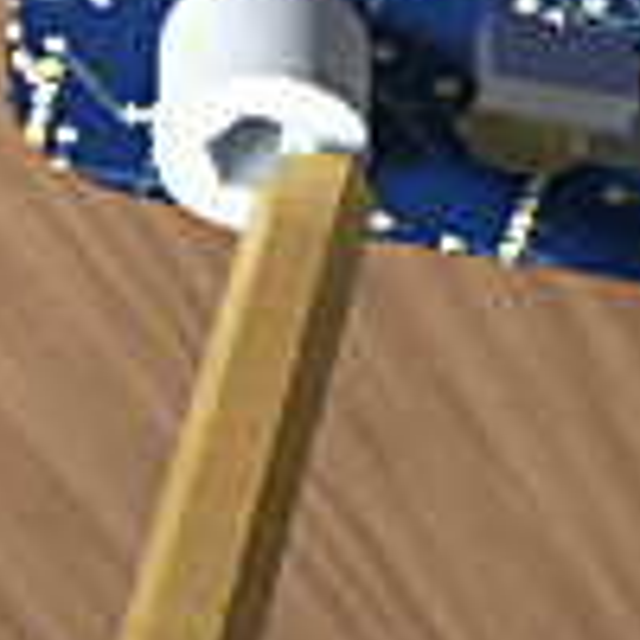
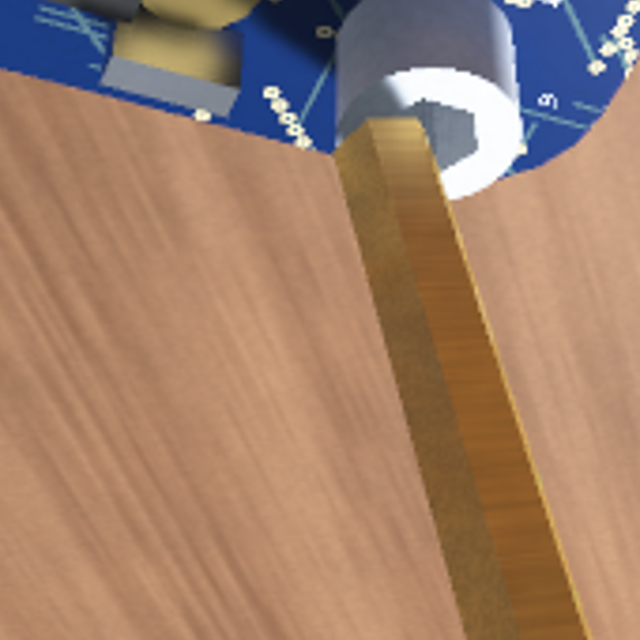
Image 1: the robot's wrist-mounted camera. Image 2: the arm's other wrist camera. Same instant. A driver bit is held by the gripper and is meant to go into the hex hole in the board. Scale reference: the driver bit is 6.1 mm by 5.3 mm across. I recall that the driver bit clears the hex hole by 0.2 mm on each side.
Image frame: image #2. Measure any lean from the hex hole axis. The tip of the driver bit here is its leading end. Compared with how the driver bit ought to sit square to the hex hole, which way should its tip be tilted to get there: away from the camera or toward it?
Away from the camera
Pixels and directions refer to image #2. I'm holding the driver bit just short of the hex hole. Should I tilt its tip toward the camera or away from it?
Away from the camera.
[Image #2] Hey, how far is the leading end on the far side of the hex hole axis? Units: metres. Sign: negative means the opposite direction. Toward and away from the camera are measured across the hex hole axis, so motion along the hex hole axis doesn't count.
-0.001
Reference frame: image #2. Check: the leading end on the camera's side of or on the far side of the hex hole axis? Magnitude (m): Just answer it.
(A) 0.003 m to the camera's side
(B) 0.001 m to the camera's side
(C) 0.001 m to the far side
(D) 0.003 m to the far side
B
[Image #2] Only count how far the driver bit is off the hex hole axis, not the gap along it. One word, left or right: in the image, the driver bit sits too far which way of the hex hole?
left
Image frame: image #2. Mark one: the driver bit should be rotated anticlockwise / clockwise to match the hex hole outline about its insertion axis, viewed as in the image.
clockwise
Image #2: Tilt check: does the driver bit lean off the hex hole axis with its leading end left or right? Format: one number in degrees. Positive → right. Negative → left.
-11
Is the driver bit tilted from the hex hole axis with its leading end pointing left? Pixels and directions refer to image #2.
yes
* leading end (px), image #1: (319, 184)
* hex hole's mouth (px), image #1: (262, 155)
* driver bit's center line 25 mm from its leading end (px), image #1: (213, 557)
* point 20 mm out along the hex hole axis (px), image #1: (258, 450)
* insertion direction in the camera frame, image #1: [0.13, -0.66, 0.74]
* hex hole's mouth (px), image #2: (429, 137)
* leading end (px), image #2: (382, 147)
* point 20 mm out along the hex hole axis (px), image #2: (442, 401)
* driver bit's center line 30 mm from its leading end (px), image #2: (513, 583)
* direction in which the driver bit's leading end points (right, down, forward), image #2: [-0.32, -0.63, 0.71]
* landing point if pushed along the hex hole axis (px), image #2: (381, 127)
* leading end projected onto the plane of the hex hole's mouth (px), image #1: (319, 161)
